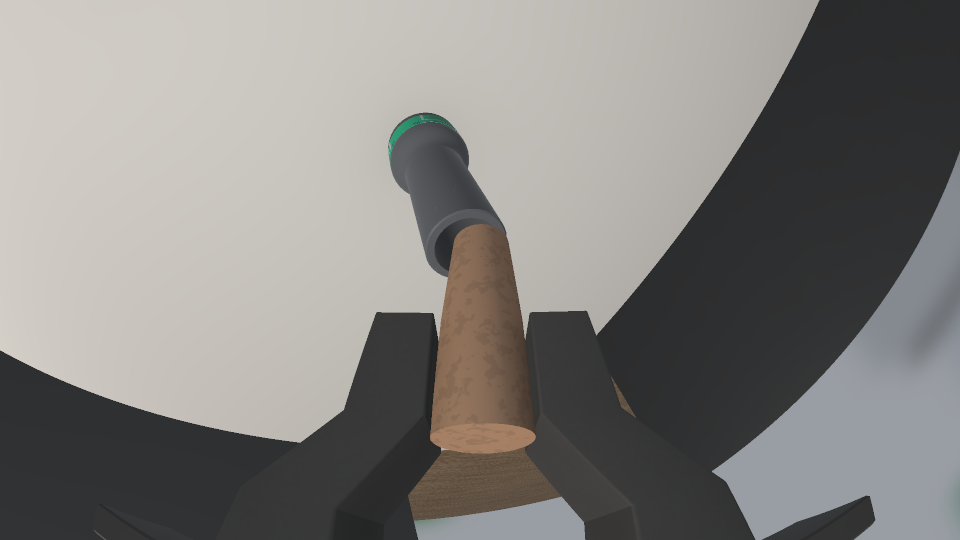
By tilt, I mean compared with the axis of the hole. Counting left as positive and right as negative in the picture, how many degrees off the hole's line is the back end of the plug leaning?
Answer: 17.0°

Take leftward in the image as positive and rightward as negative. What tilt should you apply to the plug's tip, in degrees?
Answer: 17.0°

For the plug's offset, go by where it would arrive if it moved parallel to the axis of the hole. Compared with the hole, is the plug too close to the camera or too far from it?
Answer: Too close

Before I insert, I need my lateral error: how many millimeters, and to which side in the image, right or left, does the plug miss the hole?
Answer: 3.0 mm, right

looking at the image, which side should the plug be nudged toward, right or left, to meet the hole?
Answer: left

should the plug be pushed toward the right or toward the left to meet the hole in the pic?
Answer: toward the left
